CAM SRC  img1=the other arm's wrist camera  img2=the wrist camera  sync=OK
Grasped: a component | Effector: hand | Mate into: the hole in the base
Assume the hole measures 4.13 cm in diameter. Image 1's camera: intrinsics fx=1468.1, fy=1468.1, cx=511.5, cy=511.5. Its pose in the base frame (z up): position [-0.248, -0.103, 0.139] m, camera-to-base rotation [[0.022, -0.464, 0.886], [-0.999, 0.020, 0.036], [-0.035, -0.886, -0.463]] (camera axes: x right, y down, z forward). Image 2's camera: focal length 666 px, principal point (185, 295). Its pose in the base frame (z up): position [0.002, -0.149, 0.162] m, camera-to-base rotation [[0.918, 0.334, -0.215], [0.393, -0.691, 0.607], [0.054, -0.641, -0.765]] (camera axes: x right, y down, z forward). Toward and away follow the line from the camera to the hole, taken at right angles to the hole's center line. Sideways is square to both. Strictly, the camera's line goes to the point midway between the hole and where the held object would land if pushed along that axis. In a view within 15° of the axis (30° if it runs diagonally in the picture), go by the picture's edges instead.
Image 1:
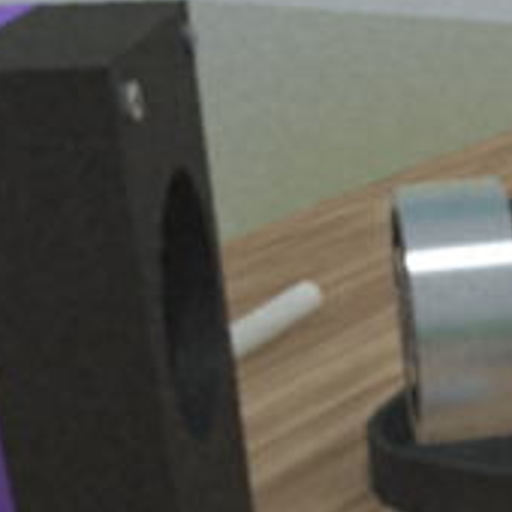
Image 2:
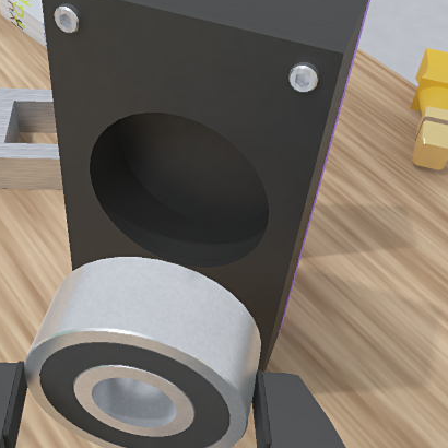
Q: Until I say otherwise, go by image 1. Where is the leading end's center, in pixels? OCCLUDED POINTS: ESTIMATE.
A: (405, 317)

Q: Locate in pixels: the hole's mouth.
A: (193, 306)

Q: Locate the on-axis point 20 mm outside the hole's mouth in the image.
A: (325, 301)

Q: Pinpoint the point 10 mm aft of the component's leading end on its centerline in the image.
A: (468, 310)

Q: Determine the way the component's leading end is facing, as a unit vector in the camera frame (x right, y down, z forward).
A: [-0.98, 0.12, -0.13]

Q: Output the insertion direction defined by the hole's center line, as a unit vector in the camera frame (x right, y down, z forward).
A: [-1.00, 0.04, 0.00]

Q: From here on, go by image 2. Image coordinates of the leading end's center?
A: (155, 332)

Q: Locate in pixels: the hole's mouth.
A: (176, 197)

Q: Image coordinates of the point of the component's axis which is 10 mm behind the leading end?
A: (142, 375)

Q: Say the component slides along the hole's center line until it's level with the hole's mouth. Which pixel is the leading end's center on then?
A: (209, 227)

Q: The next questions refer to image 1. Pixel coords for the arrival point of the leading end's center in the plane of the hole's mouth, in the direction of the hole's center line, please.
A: (206, 325)

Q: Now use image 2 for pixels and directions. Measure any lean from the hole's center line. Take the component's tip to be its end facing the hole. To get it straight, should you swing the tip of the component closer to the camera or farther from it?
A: closer

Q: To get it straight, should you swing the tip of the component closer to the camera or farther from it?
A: closer

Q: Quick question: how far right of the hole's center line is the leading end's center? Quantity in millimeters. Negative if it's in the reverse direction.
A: 9.6

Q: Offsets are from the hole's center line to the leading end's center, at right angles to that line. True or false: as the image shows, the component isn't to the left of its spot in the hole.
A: True

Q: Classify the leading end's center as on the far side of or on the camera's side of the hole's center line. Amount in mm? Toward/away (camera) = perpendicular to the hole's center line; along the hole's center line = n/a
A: 3.3 mm to the far side

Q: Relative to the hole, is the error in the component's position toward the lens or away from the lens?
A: Away from the lens

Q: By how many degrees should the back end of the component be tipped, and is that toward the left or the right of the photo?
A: 8°, toward the left.

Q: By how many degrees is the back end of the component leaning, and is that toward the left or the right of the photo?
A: 8°, toward the right.

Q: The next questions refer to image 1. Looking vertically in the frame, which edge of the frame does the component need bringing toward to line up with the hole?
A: The top edge

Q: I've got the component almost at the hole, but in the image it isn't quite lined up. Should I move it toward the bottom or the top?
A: top
